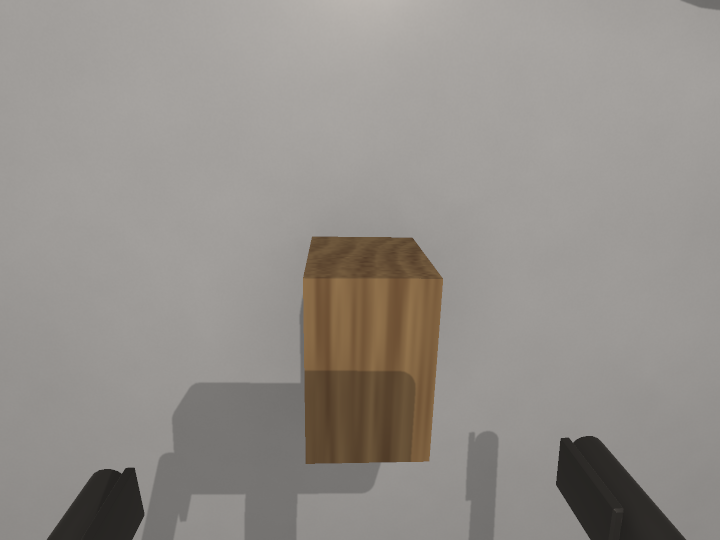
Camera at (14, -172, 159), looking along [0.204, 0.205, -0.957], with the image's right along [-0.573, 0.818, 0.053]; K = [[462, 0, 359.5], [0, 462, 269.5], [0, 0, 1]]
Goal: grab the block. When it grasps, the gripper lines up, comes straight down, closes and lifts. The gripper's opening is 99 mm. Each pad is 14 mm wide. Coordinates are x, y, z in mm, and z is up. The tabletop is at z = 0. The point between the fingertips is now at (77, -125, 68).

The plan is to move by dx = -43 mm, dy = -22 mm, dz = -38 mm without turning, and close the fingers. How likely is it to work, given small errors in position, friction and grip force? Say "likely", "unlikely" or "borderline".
borderline

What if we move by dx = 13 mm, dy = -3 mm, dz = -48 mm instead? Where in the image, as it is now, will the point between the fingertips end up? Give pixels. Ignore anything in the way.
(319, 399)

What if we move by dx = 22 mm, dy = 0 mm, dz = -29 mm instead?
(309, 457)

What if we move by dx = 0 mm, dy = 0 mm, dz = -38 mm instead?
(348, 389)

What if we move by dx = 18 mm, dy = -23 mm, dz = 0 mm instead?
(229, 485)

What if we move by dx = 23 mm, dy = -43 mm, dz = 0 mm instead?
(142, 462)

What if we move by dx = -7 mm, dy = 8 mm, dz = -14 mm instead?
(389, 431)

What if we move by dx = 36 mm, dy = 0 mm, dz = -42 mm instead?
(287, 463)
